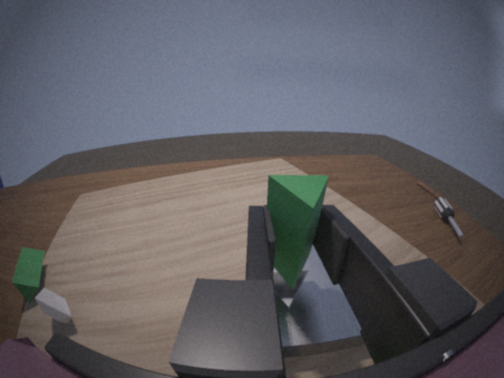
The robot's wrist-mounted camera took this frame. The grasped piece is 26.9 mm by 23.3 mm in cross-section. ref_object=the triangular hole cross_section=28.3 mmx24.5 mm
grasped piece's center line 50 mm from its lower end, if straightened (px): (300, 181)
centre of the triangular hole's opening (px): (285, 283)
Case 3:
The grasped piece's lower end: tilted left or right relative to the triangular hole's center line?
left
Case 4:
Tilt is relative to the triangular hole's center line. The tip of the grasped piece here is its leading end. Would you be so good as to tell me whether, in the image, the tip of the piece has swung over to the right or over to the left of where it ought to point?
It has swung 1.6° over to the left.
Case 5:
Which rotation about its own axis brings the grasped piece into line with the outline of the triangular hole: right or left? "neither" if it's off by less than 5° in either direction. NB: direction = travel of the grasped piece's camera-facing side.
neither
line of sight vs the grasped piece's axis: 38.0°
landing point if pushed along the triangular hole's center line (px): (286, 283)
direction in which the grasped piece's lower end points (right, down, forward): [0.00, 0.85, 0.53]
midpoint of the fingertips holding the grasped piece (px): (291, 225)
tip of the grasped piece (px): (289, 265)
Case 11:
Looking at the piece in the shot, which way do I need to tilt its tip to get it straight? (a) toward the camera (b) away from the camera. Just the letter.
a
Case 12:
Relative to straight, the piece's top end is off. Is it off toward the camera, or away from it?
toward
